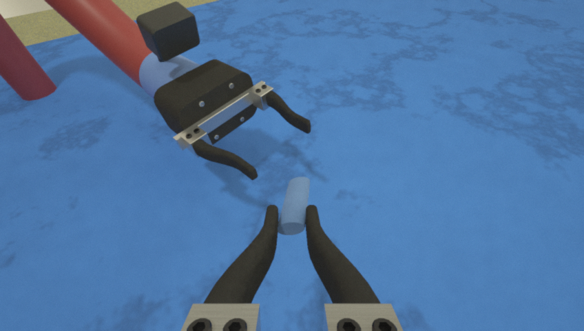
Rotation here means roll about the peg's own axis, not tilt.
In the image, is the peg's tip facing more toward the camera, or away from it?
Away
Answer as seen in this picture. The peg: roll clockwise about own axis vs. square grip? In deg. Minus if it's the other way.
-14
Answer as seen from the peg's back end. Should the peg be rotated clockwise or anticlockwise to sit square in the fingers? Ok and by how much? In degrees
Clockwise, 14°
